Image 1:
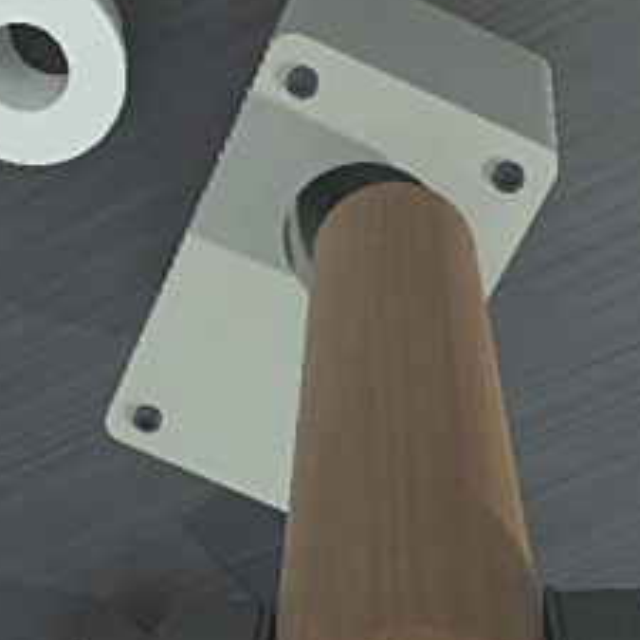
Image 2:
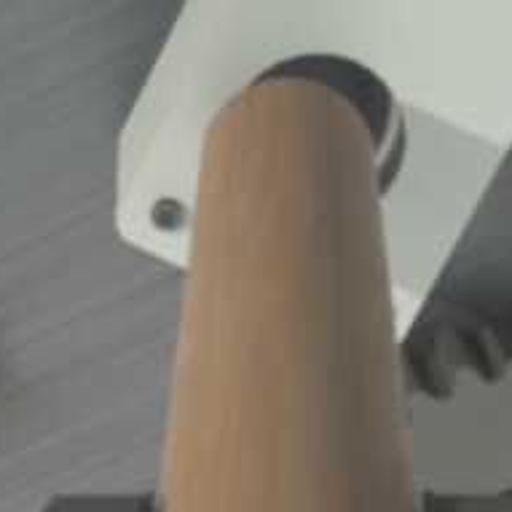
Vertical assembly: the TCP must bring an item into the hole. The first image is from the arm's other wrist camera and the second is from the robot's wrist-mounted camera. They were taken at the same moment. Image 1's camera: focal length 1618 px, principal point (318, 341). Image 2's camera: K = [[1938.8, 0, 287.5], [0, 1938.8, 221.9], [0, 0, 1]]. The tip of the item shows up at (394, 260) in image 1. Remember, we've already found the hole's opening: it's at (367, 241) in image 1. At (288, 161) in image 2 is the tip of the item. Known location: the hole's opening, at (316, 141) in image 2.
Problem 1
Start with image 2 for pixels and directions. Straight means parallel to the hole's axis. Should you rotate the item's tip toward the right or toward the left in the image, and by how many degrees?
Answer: Toward the left, 5°

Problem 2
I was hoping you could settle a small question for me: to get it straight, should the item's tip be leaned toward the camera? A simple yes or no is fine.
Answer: No

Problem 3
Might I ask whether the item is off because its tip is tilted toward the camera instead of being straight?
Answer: Yes
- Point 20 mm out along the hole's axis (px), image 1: (355, 308)
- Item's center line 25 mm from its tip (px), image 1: (397, 336)
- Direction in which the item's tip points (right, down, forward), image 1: [0.03, -0.39, 0.92]
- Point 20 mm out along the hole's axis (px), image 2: (332, 186)
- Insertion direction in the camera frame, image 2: [-0.07, -0.30, 0.95]
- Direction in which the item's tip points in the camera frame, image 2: [0.00, -0.38, 0.93]
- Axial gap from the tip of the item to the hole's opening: 7.2 mm
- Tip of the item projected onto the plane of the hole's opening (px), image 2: (283, 145)
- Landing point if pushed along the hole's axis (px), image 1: (397, 237)
